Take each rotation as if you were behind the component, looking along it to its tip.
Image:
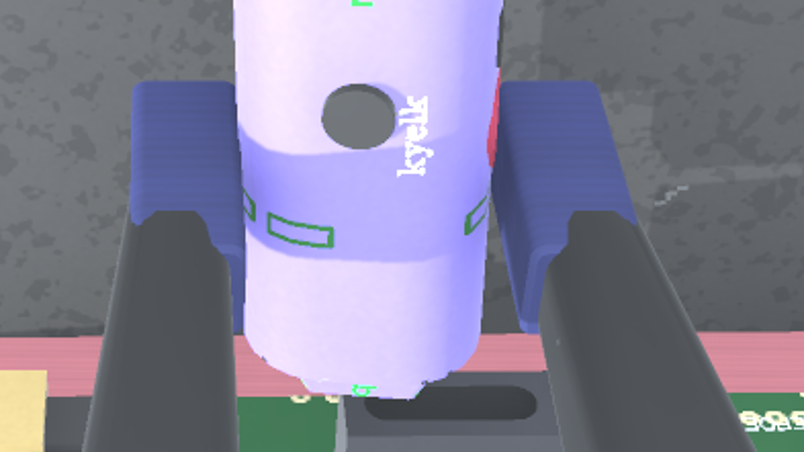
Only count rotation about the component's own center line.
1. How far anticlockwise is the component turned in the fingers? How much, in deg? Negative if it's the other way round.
-8.8
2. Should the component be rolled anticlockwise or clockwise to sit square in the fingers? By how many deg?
8.8° anticlockwise
